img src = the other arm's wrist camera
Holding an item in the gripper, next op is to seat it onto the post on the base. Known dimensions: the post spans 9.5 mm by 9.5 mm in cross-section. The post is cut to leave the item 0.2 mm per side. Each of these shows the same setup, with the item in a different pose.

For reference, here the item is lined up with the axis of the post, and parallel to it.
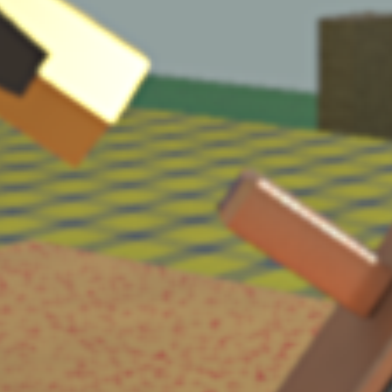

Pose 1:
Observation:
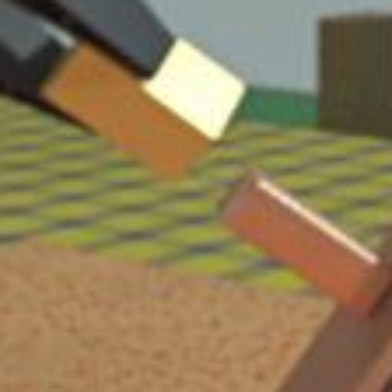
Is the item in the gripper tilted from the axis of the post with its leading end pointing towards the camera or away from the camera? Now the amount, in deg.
0°

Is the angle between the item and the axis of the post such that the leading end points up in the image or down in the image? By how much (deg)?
1° down

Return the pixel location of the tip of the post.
[231, 192]

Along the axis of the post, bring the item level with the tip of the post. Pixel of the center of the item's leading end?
[235, 156]

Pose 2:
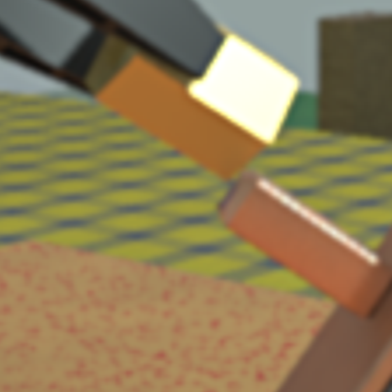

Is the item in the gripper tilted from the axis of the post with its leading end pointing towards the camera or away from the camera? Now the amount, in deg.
9° away

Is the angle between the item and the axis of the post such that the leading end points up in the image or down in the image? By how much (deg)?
2° up

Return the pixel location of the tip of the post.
[231, 192]

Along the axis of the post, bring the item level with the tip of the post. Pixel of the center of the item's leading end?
[264, 129]

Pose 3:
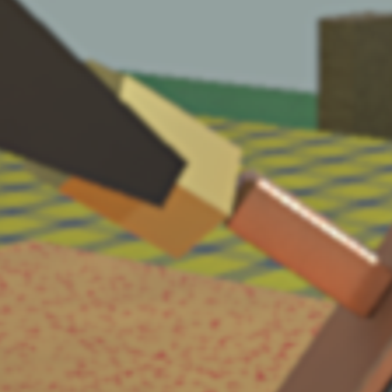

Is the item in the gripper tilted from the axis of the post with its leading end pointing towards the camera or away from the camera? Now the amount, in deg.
27° away

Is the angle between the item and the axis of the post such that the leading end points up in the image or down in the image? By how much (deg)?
2° up

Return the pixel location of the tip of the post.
[231, 192]

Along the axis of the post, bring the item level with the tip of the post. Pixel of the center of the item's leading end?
[218, 212]

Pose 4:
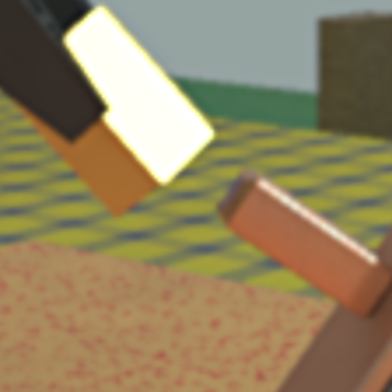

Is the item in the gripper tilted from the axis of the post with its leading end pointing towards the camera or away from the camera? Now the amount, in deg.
3° towards

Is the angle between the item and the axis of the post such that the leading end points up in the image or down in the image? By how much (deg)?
14° down

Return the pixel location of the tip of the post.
[231, 192]

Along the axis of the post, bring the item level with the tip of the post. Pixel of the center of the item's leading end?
[221, 210]

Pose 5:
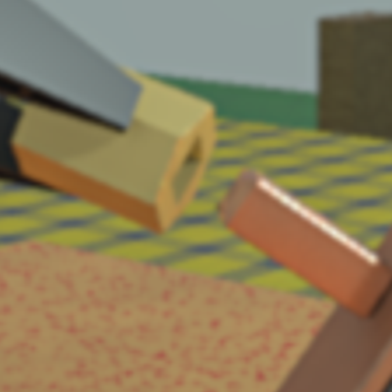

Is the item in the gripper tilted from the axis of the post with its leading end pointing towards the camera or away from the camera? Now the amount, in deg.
25° towards

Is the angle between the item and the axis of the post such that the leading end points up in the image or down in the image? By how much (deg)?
10° up

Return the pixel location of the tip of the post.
[231, 192]

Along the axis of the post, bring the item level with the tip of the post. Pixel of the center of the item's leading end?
[222, 194]

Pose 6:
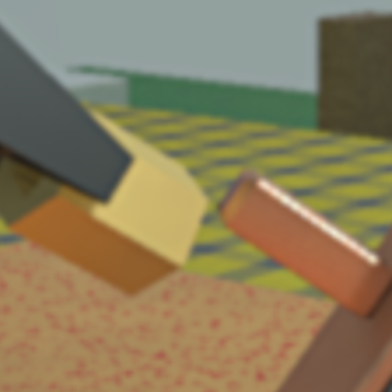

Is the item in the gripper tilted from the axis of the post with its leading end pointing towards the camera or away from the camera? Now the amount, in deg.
24° away

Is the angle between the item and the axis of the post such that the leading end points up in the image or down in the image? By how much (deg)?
2° up

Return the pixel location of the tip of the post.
[231, 192]

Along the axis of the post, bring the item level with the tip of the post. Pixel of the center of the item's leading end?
[187, 250]

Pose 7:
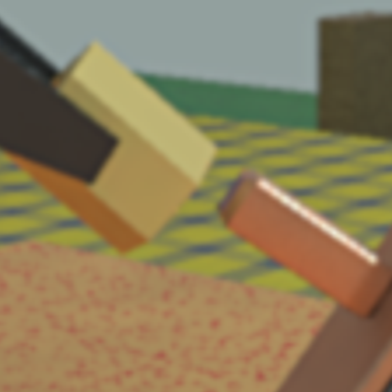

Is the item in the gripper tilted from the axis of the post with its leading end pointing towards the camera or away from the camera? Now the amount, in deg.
0°

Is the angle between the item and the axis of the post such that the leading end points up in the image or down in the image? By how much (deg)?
7° down

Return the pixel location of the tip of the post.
[231, 192]

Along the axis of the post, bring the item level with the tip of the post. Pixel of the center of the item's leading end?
[207, 226]
